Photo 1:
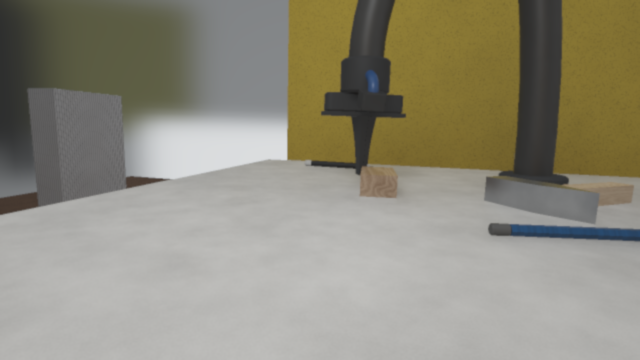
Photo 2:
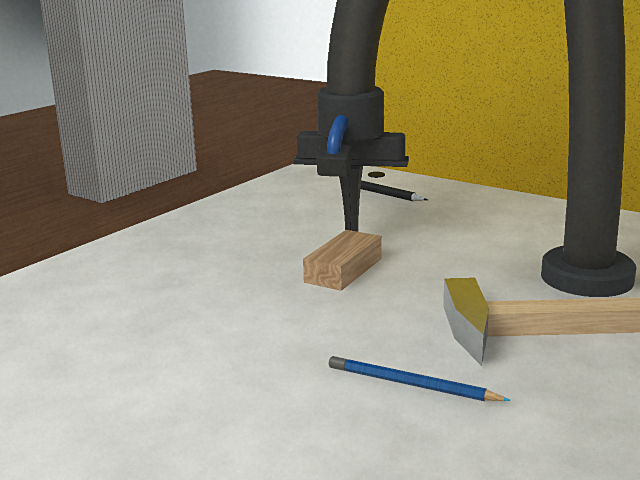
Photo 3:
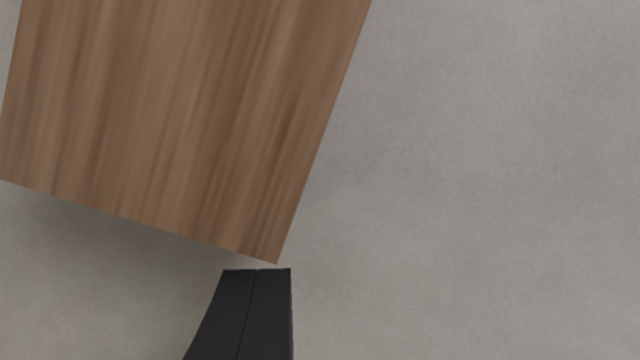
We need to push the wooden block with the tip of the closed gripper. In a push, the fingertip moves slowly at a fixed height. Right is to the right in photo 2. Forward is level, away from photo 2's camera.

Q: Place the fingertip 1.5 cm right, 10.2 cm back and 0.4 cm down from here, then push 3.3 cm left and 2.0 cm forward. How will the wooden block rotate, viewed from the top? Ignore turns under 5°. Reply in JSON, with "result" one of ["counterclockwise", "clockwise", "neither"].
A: {"result": "clockwise"}
